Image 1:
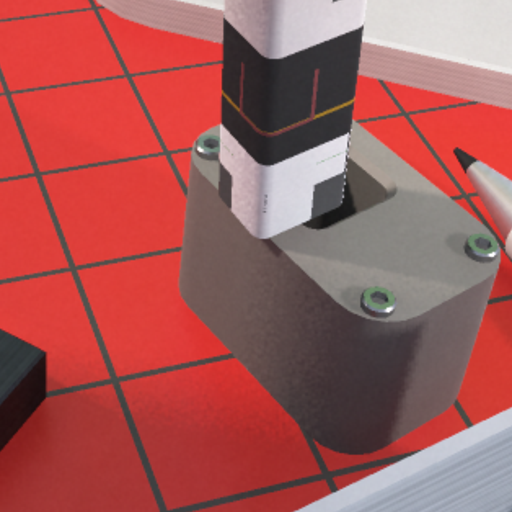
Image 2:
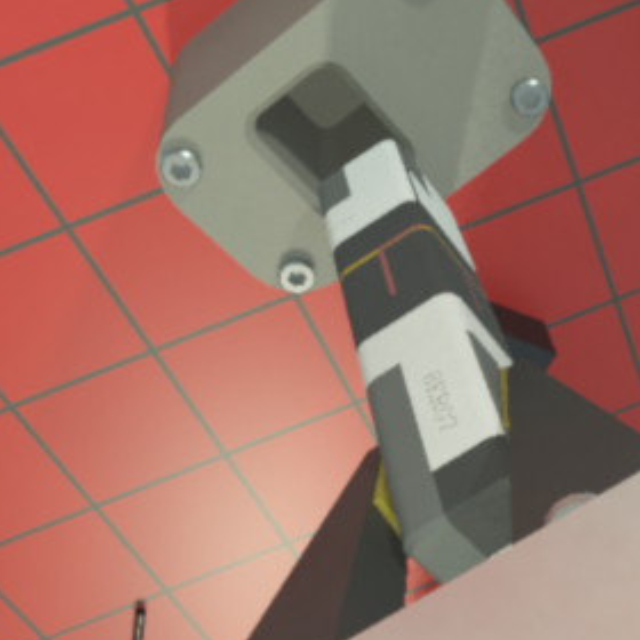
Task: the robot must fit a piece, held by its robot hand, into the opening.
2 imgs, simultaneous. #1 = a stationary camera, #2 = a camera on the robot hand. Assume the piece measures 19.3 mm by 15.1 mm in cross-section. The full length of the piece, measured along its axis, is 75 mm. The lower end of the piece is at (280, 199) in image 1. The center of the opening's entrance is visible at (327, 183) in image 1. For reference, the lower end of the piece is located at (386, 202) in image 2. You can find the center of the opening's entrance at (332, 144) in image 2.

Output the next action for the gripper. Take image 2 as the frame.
Tilt the piece's tail end 3° left and 4° toward the camera, pivoting on its tip. Roll it 5° counterclockwise, as seen from its tail end. Move the piece 6 mm left and 10 mm toward the camera. Then push it straight in.
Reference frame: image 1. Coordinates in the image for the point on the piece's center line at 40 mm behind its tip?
(293, 26)
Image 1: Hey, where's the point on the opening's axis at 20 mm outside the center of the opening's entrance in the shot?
(342, 99)
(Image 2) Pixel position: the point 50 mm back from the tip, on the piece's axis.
(454, 406)
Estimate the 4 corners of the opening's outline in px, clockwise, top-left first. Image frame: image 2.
(245, 129), (327, 62), (414, 160), (336, 220)
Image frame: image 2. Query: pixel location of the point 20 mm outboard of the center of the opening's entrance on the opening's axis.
(341, 203)
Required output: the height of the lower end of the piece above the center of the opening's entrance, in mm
2 mm
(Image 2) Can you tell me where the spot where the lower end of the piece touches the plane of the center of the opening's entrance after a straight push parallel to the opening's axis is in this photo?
(384, 197)
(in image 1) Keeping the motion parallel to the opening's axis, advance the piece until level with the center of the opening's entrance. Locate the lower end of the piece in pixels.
(278, 207)
